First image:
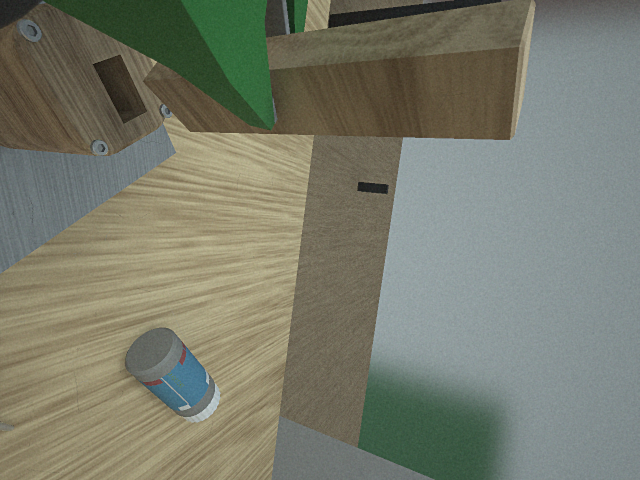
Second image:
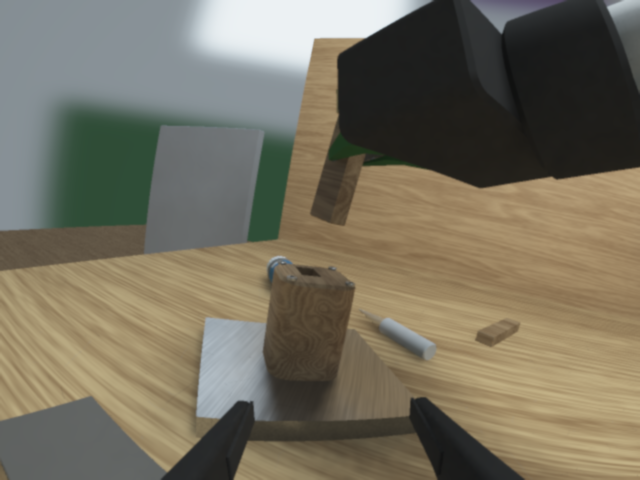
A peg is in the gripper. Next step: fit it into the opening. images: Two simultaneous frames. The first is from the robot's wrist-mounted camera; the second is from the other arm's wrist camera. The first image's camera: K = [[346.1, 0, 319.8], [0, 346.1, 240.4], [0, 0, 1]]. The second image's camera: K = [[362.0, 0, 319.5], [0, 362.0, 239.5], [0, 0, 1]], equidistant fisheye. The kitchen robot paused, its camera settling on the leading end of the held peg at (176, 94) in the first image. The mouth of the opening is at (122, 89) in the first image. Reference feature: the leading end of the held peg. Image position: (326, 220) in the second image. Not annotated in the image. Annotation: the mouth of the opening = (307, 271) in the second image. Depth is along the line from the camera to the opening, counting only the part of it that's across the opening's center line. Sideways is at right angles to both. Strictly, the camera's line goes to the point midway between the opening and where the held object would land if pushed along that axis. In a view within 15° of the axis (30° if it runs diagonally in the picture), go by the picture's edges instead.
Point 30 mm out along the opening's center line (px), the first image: (182, 88)
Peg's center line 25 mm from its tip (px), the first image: (232, 91)
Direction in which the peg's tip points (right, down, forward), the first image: [-0.85, -0.17, 0.49]
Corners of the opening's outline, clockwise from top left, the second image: (295, 266), (313, 268), (321, 277), (301, 275)
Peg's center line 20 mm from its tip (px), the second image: (335, 189)
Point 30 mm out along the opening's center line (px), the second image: (316, 223)
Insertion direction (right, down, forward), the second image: [-0.17, 0.98, 0.13]
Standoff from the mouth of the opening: 3.3 cm
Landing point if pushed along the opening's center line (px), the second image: (317, 272)
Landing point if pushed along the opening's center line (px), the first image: (108, 96)

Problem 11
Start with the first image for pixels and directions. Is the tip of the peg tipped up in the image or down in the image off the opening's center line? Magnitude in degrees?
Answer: 1 deg down

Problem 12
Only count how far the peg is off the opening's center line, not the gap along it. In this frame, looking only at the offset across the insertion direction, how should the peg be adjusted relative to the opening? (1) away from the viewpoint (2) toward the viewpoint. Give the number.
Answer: 1

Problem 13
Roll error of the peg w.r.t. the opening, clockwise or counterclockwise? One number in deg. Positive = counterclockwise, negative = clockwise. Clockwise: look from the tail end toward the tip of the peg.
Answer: 23

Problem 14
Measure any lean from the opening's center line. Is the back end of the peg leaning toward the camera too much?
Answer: Yes

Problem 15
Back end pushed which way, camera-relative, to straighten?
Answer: Away from the camera.

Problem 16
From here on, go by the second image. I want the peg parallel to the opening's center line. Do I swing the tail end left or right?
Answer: Left
